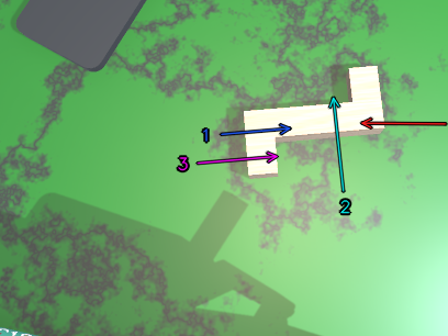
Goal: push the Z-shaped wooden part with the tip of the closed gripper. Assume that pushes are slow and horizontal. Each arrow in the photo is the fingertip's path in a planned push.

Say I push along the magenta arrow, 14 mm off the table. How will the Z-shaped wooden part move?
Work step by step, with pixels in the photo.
The push goes from (197, 163) to (276, 156).
In the photo, it goes mostly right.
The center of mass is at (313, 122).
The push's line passes below the center of mass.
Pushing right, below the center of mass, turns it counterclockwise.
Answer: It slides, and turns counterclockwise by about 10° (seen from above).
